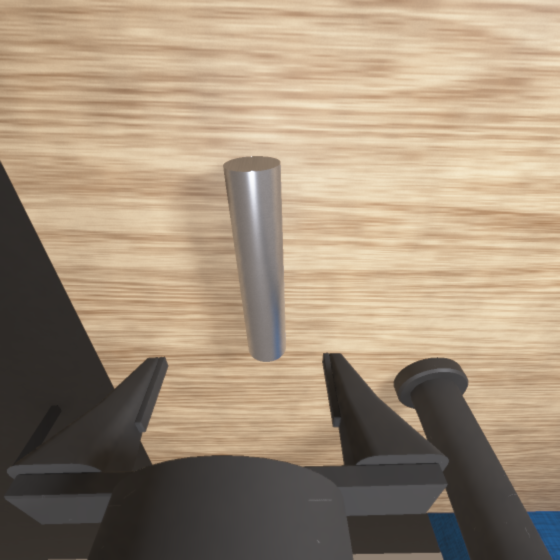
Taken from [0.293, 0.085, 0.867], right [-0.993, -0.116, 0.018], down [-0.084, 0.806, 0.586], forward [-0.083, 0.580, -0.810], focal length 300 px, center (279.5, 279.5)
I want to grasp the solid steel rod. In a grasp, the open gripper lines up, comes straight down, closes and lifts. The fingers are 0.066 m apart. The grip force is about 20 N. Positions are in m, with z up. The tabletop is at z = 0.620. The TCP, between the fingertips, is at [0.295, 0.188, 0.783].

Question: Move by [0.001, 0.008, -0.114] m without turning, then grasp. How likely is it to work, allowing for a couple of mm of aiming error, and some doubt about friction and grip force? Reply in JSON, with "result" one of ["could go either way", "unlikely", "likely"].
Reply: {"result": "unlikely"}
